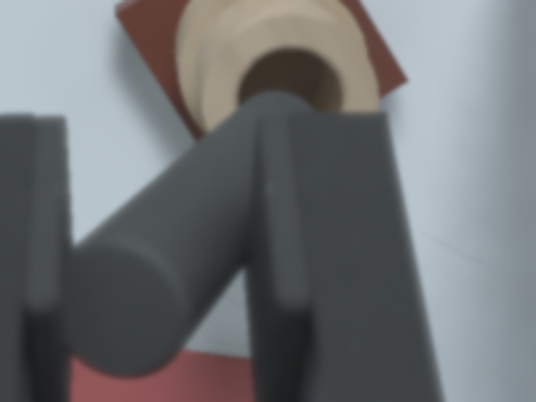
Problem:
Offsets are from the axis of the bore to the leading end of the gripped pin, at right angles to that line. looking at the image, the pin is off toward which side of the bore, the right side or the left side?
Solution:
the left side
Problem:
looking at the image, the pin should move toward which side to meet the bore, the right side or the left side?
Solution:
the right side
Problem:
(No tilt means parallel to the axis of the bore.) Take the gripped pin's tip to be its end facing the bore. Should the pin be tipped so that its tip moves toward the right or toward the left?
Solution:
Its tip should move toward the left.
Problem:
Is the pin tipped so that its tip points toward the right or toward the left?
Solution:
Its tip points toward the right.
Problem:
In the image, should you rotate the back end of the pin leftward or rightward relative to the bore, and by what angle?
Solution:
Rightward, 18°
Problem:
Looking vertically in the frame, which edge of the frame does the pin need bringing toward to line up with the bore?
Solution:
The top edge
